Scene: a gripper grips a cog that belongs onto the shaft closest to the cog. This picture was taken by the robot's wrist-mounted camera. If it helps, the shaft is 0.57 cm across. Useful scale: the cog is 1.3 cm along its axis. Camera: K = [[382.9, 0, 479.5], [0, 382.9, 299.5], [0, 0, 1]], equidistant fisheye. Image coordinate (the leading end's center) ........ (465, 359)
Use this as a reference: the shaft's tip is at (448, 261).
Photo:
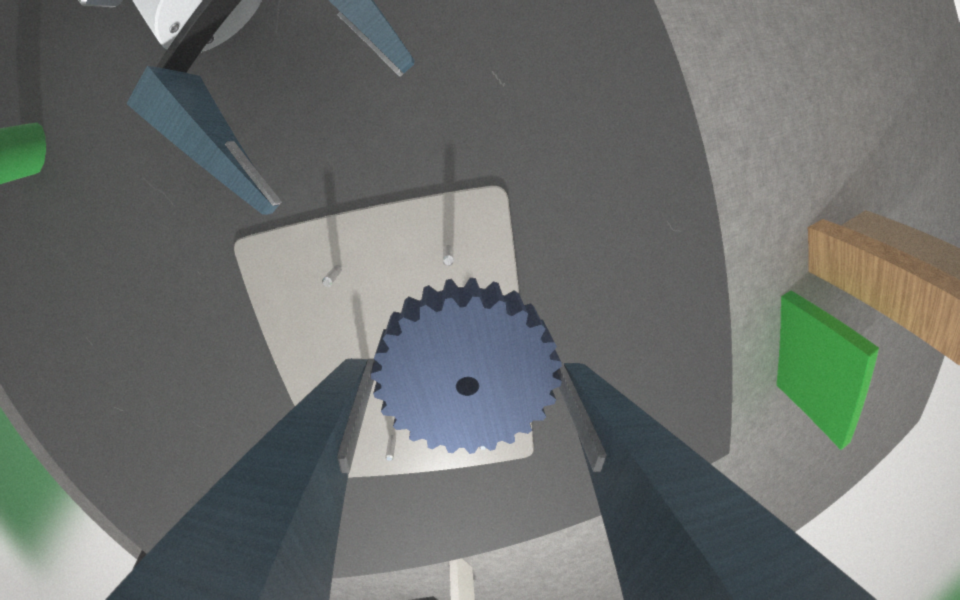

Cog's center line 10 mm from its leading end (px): (466, 379)
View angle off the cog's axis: 32°
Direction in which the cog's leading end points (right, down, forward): [-0.07, -0.38, 0.92]
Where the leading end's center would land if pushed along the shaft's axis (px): (458, 262)
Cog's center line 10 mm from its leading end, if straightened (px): (466, 379)
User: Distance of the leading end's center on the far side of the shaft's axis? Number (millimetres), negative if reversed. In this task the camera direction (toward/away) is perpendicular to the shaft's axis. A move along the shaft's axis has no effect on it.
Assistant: 0.8
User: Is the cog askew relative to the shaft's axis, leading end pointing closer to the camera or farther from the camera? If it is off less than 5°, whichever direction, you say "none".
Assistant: none
